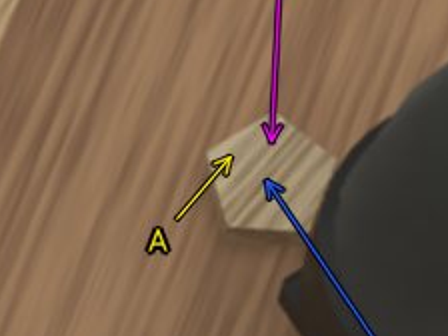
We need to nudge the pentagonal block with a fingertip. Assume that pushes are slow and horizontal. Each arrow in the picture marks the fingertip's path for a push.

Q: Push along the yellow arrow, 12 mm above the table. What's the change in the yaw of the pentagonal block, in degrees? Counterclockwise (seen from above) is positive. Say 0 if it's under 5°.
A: -34
